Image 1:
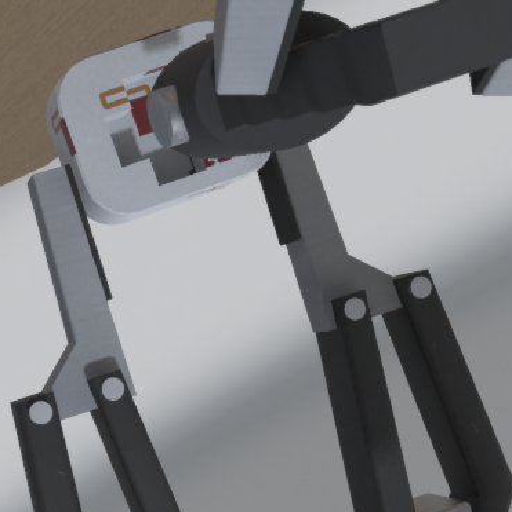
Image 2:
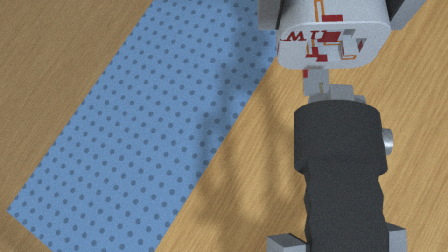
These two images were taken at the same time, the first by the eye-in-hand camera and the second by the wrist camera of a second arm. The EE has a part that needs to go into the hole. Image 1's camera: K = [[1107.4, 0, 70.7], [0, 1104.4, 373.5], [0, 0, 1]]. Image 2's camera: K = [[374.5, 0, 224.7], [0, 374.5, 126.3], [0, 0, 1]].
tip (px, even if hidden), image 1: (211, 99)
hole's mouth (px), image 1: (164, 125)
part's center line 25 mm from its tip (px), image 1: (277, 83)
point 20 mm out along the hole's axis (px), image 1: (191, 101)
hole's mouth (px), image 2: (334, 46)
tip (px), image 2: (335, 99)
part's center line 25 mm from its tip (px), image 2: (339, 162)
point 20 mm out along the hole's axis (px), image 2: (340, 93)
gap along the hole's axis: 23.2 mm
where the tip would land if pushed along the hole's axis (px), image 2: (328, 44)
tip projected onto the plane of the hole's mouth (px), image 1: (178, 127)

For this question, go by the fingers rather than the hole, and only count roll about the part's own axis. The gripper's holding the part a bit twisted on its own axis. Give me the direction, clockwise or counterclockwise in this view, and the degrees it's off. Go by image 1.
Counterclockwise, 19°

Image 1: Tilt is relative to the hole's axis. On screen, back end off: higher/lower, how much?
Lower, 7°

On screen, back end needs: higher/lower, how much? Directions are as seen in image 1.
Higher, 7°

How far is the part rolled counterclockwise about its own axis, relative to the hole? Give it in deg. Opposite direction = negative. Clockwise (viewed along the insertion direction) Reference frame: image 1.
0

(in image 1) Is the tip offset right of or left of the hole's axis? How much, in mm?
2.8 mm right

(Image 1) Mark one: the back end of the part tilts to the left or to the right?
right

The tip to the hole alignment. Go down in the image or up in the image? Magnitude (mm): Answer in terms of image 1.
0.3 mm up
